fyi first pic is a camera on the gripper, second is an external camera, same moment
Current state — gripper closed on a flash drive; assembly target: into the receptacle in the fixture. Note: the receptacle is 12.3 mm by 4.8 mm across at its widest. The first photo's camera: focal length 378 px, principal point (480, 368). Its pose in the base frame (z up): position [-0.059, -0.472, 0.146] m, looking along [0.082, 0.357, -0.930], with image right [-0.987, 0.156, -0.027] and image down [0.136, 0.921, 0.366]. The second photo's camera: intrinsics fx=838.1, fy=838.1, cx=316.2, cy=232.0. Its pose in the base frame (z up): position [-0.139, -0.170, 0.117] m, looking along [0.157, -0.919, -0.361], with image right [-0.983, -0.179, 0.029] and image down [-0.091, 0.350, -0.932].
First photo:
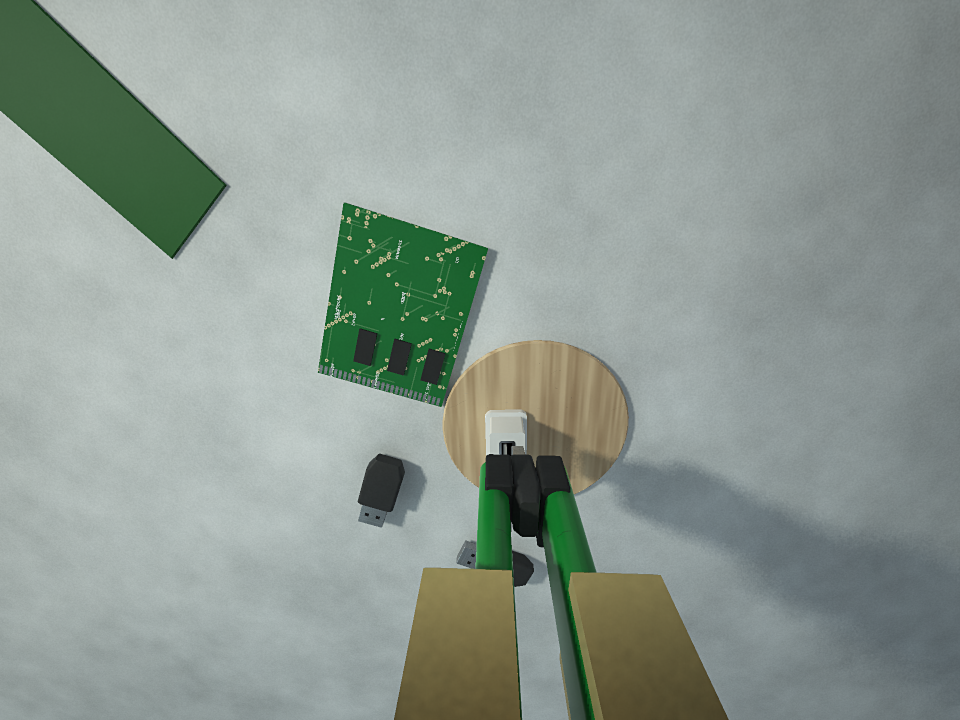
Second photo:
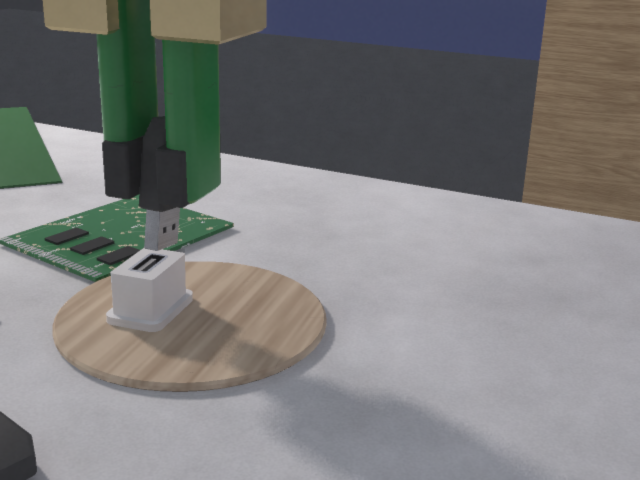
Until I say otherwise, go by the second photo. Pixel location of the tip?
(161, 246)

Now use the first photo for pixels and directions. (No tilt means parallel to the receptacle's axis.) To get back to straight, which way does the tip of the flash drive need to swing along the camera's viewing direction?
Toward the camera

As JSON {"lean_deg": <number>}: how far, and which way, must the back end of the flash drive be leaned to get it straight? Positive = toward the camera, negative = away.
{"lean_deg": -9}

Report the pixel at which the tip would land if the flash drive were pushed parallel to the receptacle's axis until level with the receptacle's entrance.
(516, 452)

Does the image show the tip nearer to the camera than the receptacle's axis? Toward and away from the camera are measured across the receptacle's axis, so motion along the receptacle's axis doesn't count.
yes

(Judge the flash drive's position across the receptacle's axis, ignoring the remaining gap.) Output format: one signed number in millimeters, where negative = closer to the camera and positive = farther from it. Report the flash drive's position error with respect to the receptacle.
-1.3

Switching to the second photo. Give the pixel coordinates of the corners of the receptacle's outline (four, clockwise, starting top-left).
(131, 269), (151, 254), (165, 256), (145, 271)

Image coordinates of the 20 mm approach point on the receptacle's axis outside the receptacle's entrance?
(145, 198)

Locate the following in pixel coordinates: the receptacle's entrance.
(148, 262)

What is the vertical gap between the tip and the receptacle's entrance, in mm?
5.2 mm

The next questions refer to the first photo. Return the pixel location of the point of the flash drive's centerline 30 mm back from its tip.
(526, 504)

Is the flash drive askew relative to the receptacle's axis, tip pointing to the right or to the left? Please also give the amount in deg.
left, 2°

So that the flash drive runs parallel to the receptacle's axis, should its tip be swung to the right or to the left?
right

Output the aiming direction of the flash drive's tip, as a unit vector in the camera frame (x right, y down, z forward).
[0.00, -0.22, 0.98]

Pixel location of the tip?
(516, 460)

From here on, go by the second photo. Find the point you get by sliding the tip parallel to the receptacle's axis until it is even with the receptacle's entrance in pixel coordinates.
(161, 262)

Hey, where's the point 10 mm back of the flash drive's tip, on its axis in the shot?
(163, 212)

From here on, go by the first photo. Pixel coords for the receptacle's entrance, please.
(507, 455)
